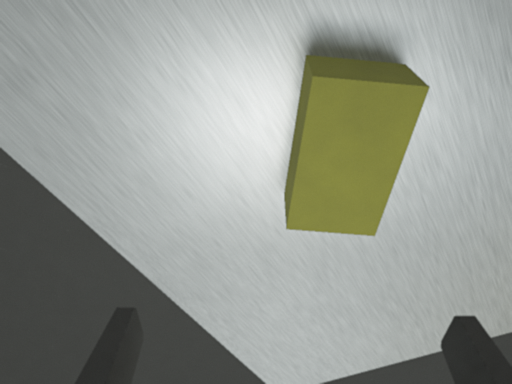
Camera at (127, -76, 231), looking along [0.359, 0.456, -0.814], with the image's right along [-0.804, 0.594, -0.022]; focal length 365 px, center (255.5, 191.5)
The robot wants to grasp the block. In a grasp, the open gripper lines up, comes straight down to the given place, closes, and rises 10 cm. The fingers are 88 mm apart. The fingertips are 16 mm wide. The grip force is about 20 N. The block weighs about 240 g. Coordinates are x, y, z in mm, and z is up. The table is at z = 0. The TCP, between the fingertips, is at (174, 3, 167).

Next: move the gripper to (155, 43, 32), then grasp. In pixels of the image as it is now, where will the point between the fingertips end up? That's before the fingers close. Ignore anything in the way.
(340, 155)

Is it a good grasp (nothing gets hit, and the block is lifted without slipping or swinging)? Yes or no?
Yes

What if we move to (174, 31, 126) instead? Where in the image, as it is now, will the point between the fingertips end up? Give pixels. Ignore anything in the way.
(323, 269)

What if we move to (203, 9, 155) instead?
(229, 330)
